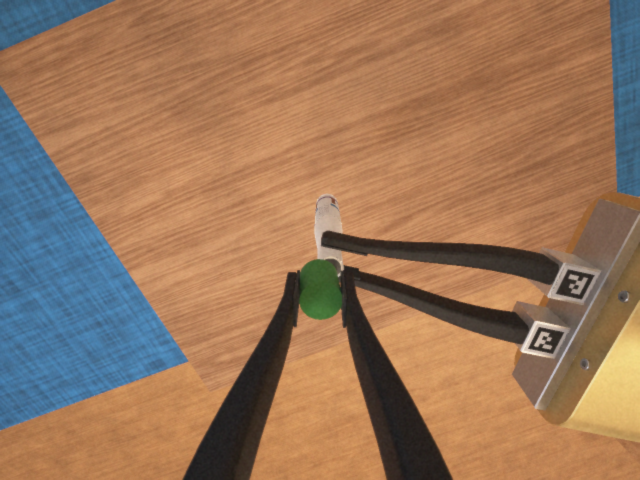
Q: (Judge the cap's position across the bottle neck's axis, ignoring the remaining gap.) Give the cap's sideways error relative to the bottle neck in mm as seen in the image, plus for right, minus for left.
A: -4.9 mm
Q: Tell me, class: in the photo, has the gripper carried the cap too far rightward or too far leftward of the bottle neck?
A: It has carried it too far leftward.
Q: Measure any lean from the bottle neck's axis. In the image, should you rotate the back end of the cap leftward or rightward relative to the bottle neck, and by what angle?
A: Leftward, 3°
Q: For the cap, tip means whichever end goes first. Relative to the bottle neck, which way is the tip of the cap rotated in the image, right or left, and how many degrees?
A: Left, 3 degrees
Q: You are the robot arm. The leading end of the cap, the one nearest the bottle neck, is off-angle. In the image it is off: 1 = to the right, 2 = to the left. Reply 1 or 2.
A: 2
